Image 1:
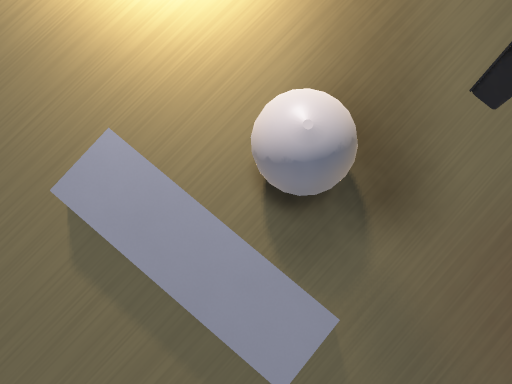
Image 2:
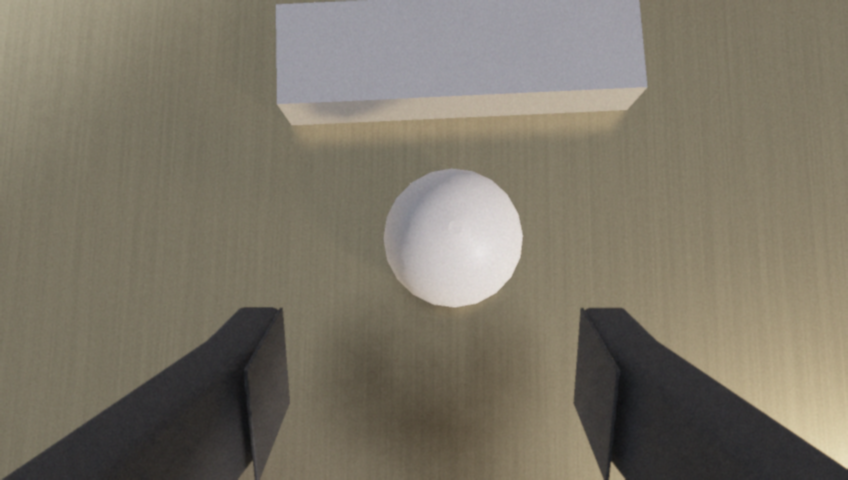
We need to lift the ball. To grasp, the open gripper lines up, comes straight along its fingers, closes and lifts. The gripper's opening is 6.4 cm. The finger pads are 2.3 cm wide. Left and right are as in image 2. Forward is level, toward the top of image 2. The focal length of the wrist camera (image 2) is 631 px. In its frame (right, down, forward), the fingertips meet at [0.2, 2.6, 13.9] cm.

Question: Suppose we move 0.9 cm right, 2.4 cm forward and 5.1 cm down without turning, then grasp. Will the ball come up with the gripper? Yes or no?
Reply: No

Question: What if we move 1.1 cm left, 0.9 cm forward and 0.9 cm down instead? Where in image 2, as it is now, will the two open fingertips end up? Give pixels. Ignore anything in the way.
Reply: [249, 316] and [518, 316]

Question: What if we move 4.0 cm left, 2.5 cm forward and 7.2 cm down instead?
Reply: [220, 270] and [409, 270]

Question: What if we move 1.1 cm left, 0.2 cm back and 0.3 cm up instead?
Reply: [231, 366] and [528, 366]

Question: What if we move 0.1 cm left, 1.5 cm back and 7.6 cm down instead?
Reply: [333, 390] and [523, 390]
